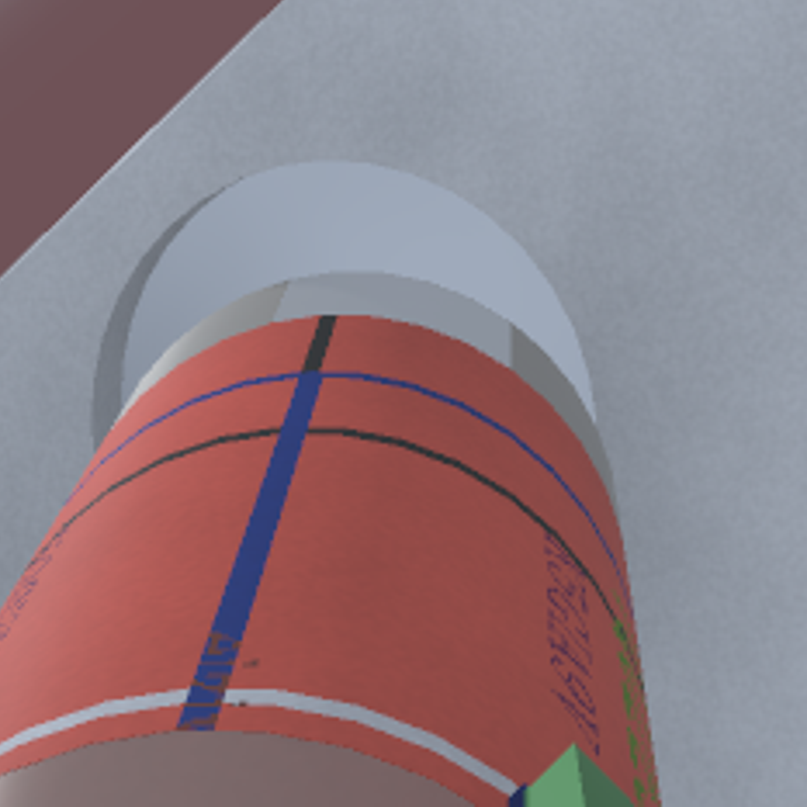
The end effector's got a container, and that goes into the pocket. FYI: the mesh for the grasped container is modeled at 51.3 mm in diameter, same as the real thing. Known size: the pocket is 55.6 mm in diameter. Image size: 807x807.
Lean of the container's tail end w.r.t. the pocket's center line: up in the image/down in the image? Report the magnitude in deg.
down, 4°
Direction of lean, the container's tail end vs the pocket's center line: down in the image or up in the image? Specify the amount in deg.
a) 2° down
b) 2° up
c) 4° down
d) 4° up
c
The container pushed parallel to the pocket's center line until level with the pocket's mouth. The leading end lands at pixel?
(391, 483)
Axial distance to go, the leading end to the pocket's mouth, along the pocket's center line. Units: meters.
0.0132 m
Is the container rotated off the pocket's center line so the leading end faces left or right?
left
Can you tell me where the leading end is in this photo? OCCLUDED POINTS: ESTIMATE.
(357, 527)
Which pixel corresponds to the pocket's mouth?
(337, 425)
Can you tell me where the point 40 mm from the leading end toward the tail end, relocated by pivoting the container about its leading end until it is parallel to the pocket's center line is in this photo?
(213, 712)
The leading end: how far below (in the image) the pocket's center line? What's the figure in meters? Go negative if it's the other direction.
+0.0056
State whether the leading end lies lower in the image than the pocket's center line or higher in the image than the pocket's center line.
lower
